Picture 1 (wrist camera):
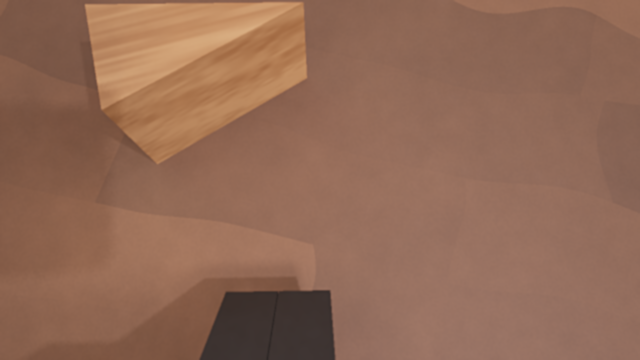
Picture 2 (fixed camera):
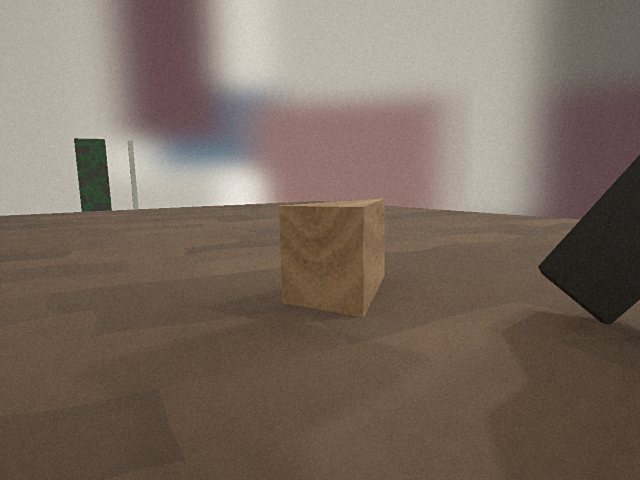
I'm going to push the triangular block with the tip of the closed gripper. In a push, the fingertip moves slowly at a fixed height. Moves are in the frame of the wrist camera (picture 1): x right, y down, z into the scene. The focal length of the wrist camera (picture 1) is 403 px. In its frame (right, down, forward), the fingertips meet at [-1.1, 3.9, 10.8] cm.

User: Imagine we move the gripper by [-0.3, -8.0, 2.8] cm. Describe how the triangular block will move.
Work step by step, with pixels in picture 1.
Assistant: The push goes from [280, 325] to [280, 55].
In picture 1, it goes mostly up.
The center of mass is at [186, 76]. Projected to the push's height, it's at [193, 89].
The push's line passes right of the center of mass.
Pushing up, right of the center of mass, turns it counterclockwise.
Answer: It slides, and turns counterclockwise by about 35° (seen from above).

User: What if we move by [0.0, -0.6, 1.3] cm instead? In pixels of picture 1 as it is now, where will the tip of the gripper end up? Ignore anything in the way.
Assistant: [284, 291]

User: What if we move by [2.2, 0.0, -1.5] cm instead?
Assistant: [371, 349]

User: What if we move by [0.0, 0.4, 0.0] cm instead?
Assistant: [280, 340]
